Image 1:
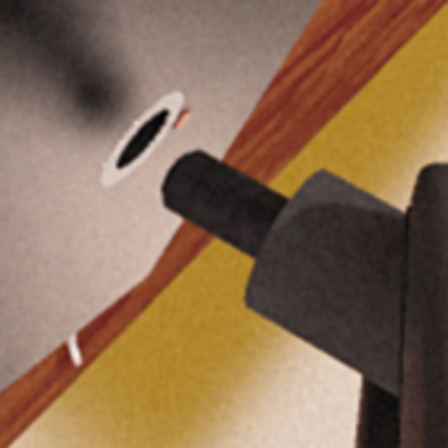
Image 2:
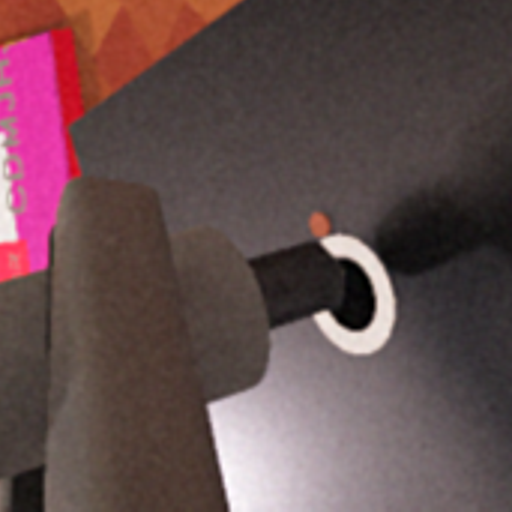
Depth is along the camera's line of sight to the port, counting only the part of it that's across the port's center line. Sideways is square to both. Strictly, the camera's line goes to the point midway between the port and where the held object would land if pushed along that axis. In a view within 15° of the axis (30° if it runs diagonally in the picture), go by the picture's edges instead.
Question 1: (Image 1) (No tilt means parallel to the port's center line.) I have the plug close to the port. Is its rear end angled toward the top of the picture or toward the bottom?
Top
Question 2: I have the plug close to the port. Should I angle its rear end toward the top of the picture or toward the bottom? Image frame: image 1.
Bottom
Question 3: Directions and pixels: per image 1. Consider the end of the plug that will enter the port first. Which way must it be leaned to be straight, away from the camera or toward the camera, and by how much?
Toward the camera, 8°
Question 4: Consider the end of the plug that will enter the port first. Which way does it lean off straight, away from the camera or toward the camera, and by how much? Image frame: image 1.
Away from the camera, 8°
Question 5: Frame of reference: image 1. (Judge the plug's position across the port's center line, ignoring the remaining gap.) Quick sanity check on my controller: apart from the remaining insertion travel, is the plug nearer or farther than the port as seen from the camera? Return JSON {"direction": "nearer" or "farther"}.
{"direction": "farther"}
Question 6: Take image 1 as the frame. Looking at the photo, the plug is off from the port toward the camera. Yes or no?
No
